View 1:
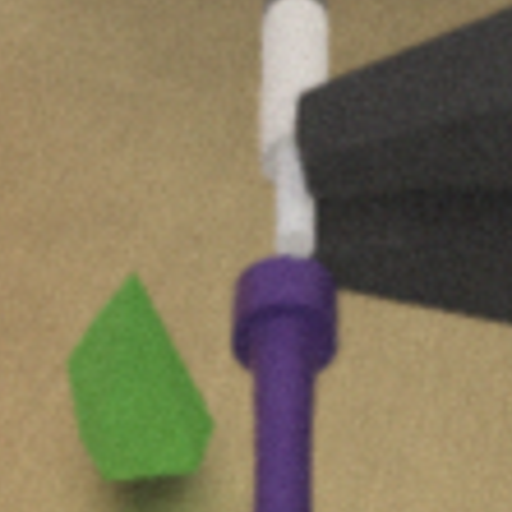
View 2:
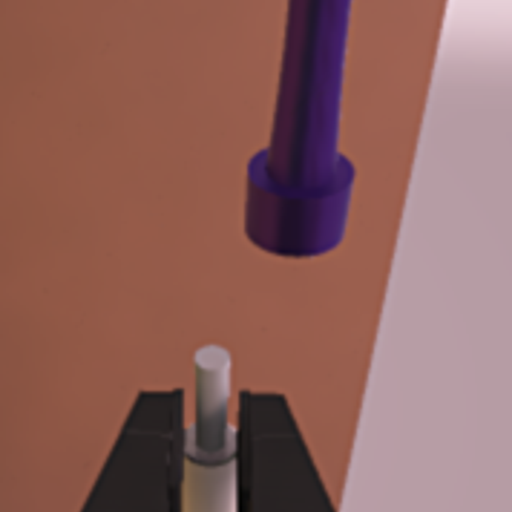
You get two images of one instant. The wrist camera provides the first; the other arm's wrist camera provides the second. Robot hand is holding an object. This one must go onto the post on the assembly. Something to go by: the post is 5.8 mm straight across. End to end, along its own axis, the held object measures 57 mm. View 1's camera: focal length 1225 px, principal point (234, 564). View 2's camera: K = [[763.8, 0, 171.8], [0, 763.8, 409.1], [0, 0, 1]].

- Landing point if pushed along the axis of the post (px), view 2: (279, 353)

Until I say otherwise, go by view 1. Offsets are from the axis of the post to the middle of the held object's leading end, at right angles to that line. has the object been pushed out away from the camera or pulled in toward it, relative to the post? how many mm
pulled in toward the camera, 11 mm

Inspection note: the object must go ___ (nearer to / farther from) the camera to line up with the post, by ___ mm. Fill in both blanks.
Farther from, 11 mm
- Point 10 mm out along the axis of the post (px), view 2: (213, 312)
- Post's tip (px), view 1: (294, 245)
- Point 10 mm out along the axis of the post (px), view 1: (294, 288)
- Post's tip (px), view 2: (212, 357)
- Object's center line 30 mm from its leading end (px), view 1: (283, 461)
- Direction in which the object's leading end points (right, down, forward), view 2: [0.02, 0.67, 0.74]
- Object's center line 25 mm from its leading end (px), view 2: (313, 52)
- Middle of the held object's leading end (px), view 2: (293, 229)
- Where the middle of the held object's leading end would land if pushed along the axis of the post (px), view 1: (286, 183)

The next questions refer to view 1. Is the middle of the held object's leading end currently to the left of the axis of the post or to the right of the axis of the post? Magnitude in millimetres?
Left, 1 mm

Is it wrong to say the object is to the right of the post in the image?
Yes
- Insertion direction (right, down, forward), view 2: [0.02, 0.67, 0.74]

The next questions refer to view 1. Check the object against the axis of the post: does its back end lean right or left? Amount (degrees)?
0°
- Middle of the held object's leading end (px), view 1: (285, 295)
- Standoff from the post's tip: 25 mm

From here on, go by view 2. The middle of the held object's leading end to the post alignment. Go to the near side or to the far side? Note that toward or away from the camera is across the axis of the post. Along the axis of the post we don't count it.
Near side

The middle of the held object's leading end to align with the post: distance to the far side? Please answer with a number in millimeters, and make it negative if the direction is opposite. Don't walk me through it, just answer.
-2
